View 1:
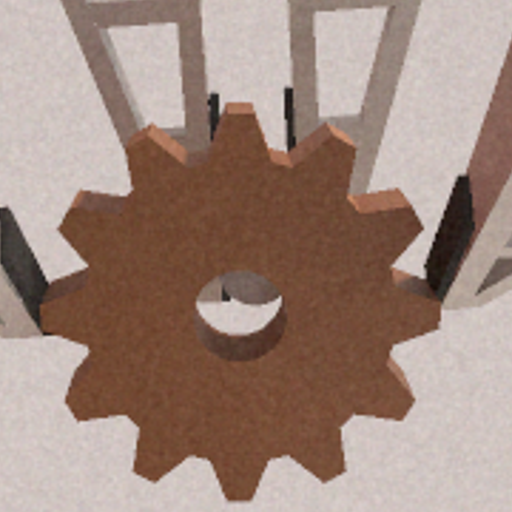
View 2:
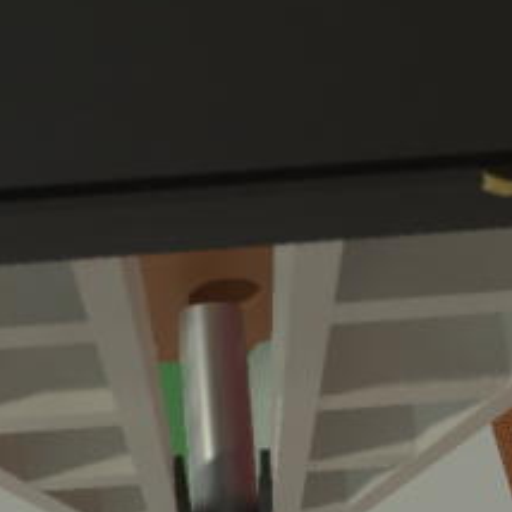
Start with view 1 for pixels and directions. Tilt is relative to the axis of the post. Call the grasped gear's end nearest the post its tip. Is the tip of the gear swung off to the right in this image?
No.
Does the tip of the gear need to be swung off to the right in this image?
Yes.
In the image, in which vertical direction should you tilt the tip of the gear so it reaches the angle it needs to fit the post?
Down
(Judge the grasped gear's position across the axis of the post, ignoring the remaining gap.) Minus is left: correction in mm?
2.0 mm
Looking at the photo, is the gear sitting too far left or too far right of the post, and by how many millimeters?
Too far left, 2.0 mm
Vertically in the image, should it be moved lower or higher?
Higher
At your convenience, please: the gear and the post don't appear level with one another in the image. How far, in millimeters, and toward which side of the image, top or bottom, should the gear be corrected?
Toward the top, 2.7 mm
